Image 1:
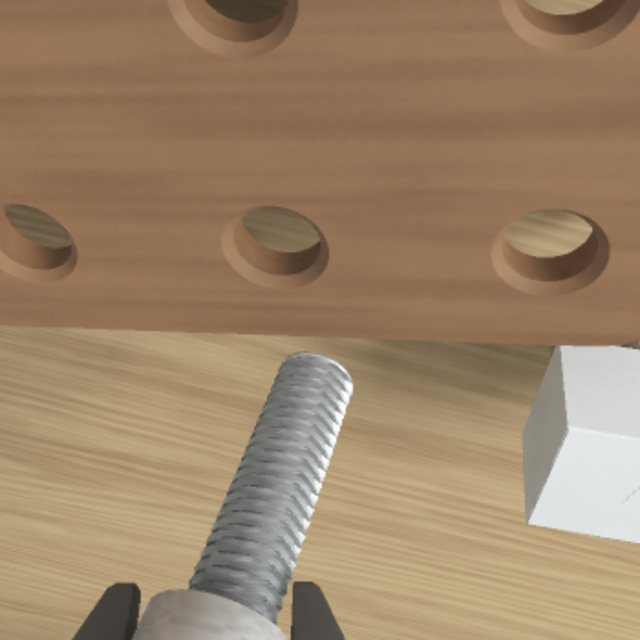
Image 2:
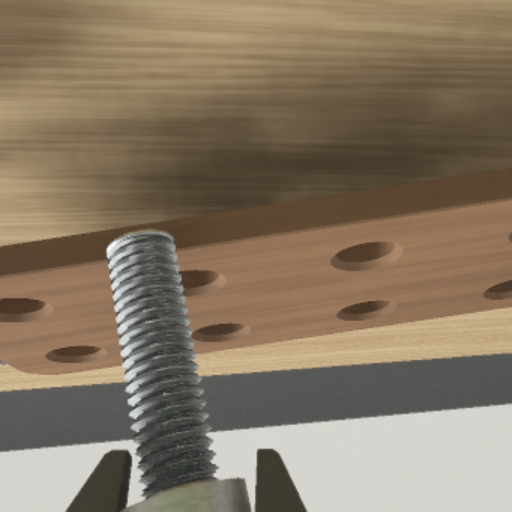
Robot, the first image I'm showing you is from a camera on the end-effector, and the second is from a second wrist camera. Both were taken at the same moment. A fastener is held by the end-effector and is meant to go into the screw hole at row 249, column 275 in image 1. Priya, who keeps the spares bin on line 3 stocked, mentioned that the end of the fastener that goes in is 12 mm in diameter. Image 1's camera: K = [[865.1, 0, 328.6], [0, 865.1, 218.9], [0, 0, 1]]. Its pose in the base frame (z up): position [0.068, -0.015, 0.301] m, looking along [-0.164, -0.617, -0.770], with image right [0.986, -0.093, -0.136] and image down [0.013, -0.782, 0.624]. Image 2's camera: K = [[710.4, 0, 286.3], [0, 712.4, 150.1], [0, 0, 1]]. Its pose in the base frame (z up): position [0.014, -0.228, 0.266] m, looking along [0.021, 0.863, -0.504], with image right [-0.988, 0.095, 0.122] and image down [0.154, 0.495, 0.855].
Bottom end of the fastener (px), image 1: (317, 376)
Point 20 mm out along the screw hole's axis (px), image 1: (244, 358)
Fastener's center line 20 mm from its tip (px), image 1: (276, 485)
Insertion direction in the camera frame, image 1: [0.14, -0.62, 0.77]
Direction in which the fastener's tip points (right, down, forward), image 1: [0.27, -0.60, 0.75]
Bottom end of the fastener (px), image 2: (140, 243)
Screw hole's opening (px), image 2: (189, 283)
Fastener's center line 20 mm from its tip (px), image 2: (159, 356)
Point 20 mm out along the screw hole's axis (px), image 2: (195, 383)
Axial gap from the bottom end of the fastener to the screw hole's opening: 0.9 mm
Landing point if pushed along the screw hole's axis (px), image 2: (140, 239)
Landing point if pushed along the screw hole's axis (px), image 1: (317, 372)

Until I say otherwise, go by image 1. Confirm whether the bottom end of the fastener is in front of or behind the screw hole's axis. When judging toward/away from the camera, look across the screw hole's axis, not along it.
Behind

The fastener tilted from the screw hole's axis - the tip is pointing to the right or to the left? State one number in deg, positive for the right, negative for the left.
8

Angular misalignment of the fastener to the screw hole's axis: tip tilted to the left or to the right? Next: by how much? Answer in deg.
8° right
